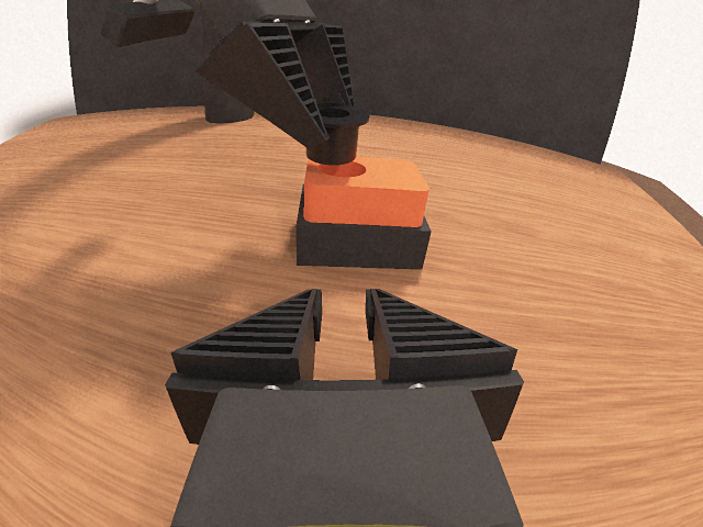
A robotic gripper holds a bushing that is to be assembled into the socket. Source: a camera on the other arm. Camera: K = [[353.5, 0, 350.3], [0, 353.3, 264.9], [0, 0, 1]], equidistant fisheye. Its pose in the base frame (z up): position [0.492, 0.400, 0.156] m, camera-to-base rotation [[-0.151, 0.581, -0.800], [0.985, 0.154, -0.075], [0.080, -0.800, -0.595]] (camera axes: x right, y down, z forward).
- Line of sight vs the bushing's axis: 66°

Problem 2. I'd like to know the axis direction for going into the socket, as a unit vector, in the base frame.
[0.00, 0.00, -1.00]

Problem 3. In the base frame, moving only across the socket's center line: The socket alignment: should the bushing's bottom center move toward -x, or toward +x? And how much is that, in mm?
10.9 mm -x
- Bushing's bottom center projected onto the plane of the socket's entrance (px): [330, 173]
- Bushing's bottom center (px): [331, 154]
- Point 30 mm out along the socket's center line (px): [345, 120]

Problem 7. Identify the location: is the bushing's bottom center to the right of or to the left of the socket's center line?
Left

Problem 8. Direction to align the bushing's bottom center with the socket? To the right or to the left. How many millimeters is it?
7.1 mm right
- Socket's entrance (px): [342, 167]
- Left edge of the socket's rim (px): [318, 166]
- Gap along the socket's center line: 11.8 mm

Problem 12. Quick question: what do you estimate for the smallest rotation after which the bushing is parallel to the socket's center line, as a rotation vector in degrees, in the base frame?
[1, -5, 0]

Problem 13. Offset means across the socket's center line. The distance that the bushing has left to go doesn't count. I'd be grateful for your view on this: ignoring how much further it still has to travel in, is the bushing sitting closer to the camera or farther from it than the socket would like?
closer

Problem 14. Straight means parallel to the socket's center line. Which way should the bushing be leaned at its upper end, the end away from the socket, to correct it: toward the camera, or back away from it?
Back away from it

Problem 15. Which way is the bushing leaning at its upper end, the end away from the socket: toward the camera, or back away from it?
Toward the camera
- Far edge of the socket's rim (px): [342, 159]
